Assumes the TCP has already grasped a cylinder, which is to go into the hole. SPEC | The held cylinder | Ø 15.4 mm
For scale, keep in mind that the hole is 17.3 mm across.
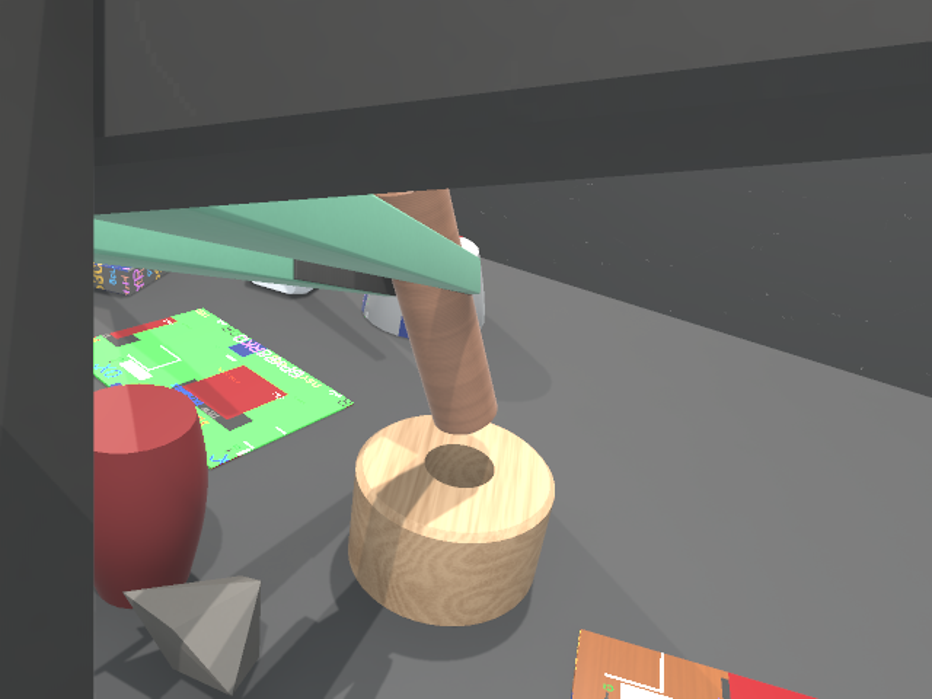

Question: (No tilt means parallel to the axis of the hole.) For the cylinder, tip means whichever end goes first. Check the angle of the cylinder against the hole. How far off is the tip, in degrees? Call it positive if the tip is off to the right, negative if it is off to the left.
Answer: +18.6°

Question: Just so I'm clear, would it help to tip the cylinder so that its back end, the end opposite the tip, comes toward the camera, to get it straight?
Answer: No

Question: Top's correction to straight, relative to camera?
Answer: 9.8° away from the camera.

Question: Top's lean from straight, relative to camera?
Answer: 9.8° toward the camera.
